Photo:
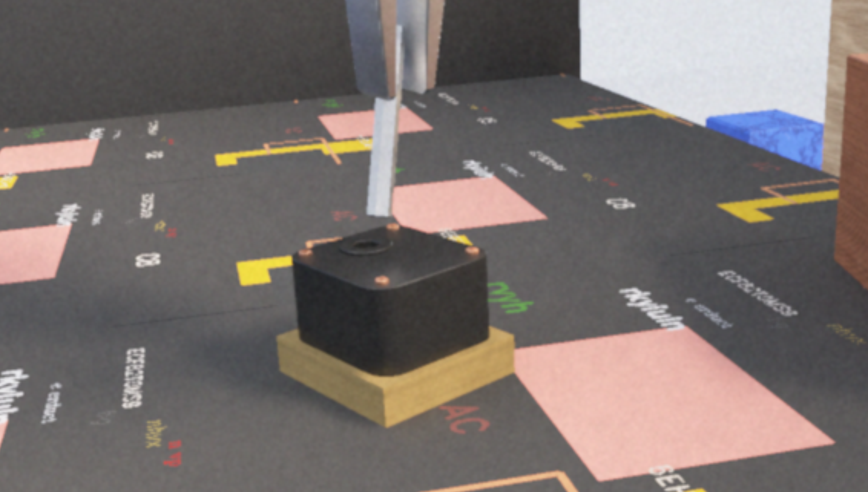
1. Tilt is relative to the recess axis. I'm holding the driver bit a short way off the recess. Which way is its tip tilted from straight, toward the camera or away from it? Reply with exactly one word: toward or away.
toward

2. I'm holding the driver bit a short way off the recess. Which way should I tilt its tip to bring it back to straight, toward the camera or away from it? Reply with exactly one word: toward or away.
away

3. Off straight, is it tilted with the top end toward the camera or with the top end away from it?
Top away

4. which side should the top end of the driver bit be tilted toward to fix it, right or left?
left

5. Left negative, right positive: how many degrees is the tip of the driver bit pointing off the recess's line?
-8°

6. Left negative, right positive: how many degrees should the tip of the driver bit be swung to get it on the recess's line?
8°

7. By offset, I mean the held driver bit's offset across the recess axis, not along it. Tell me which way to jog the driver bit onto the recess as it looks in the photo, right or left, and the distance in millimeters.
Left, 4.8 millimeters

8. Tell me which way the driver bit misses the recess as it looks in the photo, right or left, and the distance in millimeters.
Right, 4.8 millimeters
